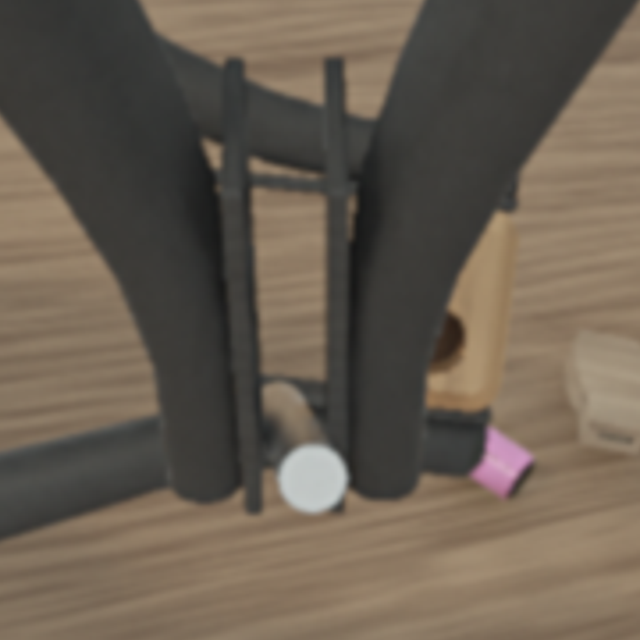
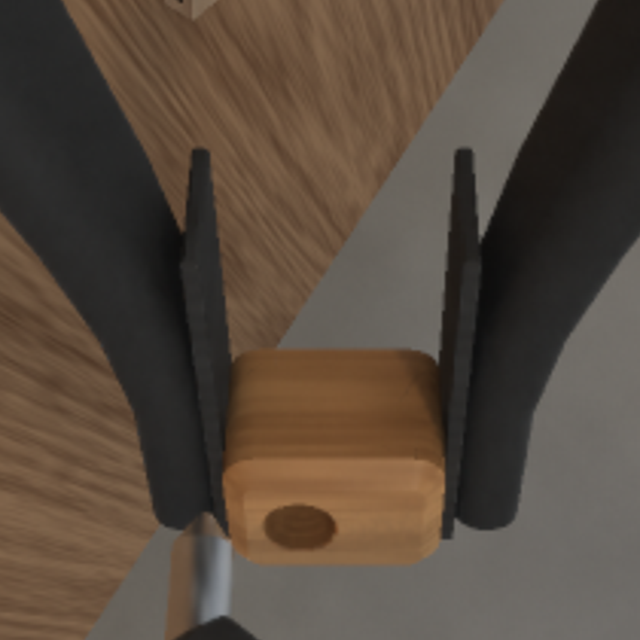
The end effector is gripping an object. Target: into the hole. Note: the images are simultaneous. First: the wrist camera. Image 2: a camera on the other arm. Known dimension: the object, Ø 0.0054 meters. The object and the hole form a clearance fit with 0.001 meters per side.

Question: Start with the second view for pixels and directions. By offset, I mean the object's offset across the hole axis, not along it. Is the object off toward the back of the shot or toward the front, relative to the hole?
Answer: Toward the front

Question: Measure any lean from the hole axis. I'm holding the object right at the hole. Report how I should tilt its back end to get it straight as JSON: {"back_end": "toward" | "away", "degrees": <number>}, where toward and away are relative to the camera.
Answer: {"back_end": "toward", "degrees": 10}

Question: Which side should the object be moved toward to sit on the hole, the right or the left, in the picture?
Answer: right

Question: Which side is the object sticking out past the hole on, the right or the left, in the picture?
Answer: left

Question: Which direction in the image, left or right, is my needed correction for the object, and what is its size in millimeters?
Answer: Right, 8.8 mm
